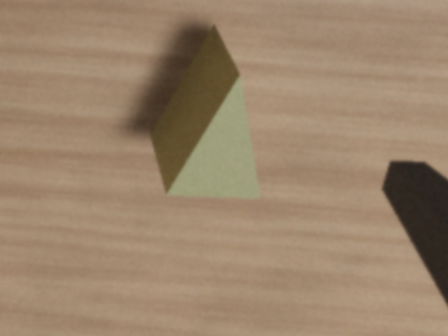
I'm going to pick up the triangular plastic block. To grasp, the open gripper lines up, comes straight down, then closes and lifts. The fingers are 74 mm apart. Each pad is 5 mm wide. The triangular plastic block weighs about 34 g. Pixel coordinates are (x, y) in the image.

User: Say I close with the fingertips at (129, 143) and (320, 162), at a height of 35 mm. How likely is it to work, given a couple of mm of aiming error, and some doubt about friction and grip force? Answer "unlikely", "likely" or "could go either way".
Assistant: unlikely
